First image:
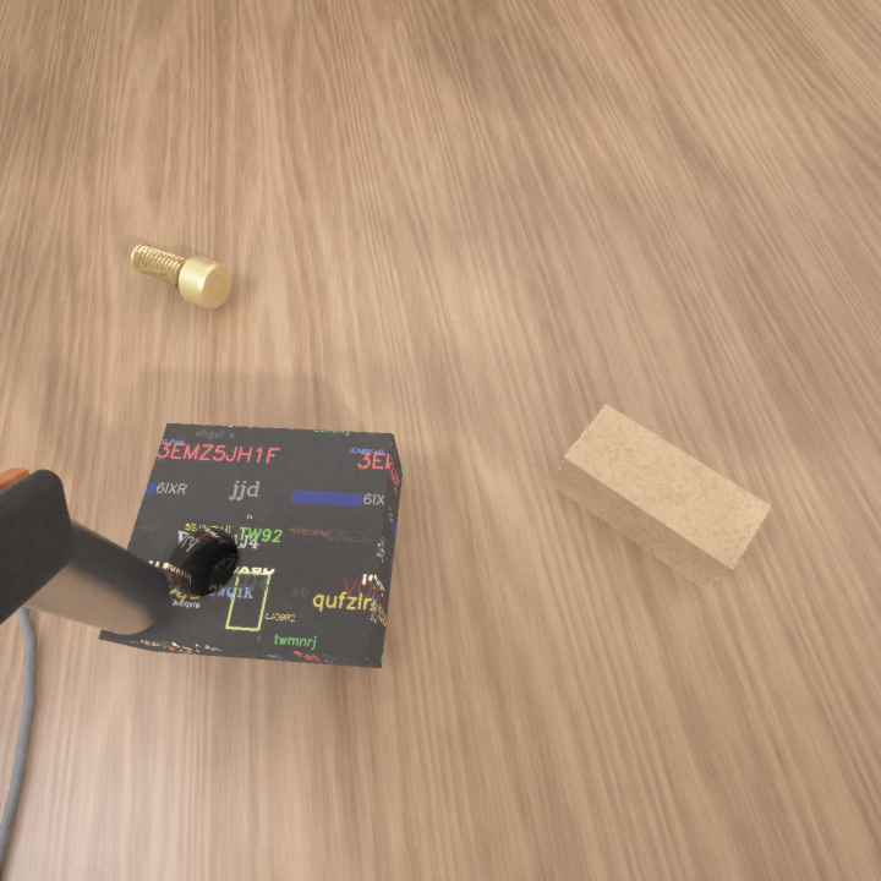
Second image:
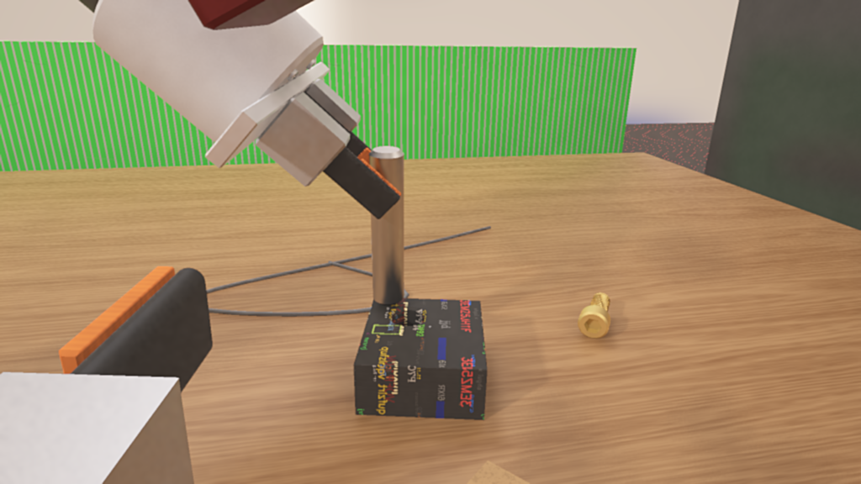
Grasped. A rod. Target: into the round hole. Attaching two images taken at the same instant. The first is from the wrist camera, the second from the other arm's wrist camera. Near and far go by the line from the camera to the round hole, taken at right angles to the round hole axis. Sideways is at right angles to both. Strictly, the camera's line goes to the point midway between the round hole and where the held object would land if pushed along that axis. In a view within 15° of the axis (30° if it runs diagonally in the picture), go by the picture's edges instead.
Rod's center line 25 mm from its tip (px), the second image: x=387, y=252
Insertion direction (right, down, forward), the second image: [-0.01, 0.94, 0.35]
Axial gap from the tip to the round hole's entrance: 3 mm
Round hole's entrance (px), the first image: x=201, y=559

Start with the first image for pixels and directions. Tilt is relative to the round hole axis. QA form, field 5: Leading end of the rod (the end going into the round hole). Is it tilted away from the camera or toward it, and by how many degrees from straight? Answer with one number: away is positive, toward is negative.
3°

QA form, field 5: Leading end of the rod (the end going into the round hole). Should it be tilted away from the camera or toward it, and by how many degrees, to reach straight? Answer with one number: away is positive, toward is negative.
-3°
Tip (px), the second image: x=388, y=299

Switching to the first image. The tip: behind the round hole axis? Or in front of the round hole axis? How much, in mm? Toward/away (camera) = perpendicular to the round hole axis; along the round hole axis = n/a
6 mm behind

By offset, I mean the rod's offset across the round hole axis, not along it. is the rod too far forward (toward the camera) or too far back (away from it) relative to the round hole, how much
too far back, 6 mm
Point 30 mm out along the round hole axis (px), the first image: x=132, y=517
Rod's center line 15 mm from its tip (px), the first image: x=102, y=584
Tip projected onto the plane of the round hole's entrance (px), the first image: x=144, y=601
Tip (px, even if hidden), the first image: x=137, y=599

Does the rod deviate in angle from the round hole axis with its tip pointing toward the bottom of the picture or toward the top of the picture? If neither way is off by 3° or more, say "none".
none

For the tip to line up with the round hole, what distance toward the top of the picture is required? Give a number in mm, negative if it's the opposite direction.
13

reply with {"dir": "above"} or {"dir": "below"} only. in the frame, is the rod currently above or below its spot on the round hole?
{"dir": "below"}
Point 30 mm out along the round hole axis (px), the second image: x=407, y=256
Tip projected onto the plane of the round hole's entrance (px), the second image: x=388, y=304
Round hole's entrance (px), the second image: x=407, y=316

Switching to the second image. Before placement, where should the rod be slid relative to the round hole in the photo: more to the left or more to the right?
It should be slid more to the right.

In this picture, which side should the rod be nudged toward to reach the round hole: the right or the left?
It should be nudged toward the right.

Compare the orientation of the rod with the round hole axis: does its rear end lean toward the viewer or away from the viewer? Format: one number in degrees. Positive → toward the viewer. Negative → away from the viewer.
3

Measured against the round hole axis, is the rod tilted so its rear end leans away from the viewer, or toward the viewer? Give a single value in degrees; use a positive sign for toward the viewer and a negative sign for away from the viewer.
3
